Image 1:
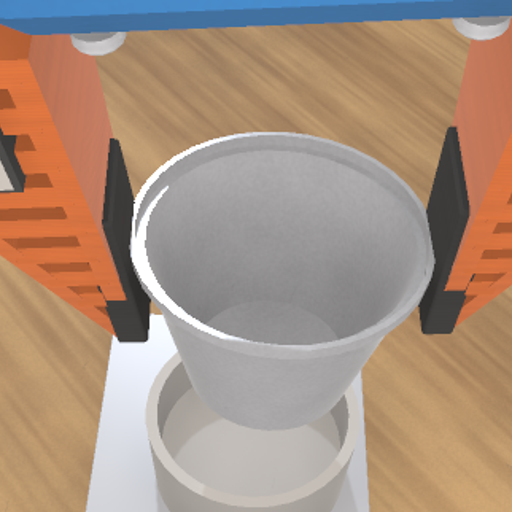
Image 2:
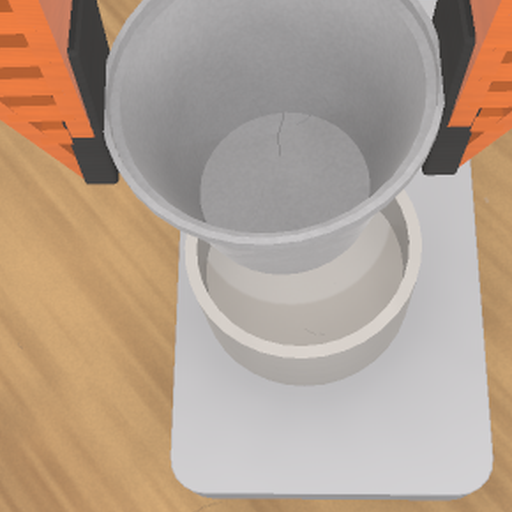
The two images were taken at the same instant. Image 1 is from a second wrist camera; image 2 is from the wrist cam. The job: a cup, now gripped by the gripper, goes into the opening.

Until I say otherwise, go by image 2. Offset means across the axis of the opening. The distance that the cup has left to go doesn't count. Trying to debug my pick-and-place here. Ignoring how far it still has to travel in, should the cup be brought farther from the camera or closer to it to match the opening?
Closer

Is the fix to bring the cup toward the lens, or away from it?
Toward the lens, 2 mm.

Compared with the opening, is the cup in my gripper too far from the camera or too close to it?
It's too far from the camera.

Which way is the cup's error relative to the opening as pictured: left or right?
Left
